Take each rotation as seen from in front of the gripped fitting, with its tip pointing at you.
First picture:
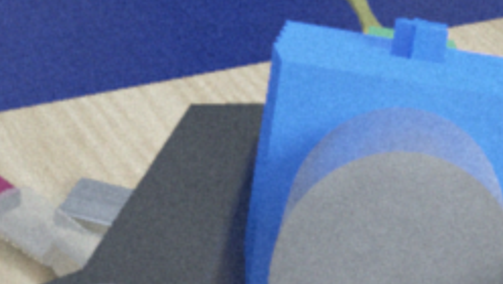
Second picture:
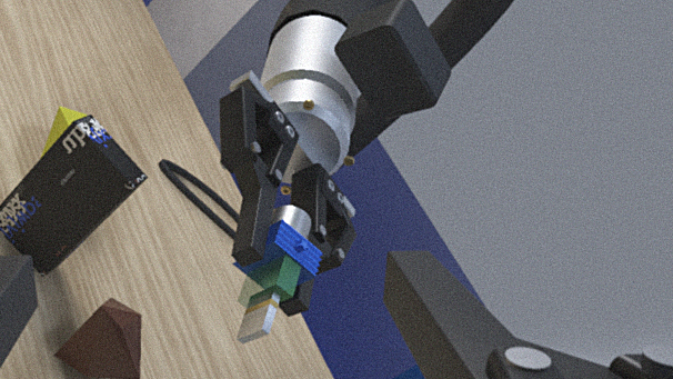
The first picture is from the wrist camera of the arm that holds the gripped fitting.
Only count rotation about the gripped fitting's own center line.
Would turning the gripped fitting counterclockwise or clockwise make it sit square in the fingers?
Clockwise
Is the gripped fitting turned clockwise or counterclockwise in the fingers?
Counterclockwise
